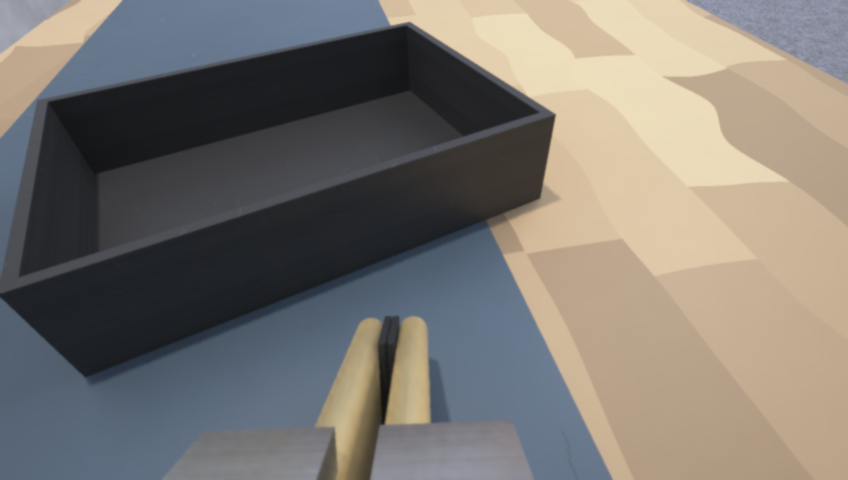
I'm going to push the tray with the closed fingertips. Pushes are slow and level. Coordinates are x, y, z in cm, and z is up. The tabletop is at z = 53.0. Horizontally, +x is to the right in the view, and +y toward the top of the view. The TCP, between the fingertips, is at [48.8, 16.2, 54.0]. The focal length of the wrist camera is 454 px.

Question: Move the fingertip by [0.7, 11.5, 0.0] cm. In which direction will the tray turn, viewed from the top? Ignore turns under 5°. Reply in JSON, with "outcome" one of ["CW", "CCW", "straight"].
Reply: {"outcome": "CCW"}

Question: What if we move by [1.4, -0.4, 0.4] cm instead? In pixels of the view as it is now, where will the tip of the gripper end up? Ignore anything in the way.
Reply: [443, 356]

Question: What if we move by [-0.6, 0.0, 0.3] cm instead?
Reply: [370, 347]

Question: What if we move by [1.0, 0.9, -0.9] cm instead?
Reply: [430, 343]

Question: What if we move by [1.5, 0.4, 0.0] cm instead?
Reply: [446, 341]
